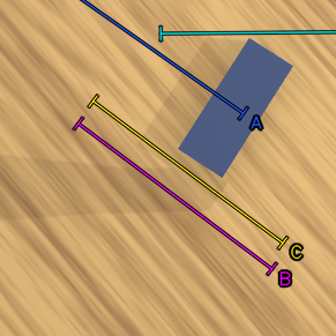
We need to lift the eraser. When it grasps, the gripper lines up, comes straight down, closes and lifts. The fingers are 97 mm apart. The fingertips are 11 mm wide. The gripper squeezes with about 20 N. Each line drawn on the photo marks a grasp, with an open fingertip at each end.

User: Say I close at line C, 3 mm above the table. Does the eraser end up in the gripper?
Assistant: No.
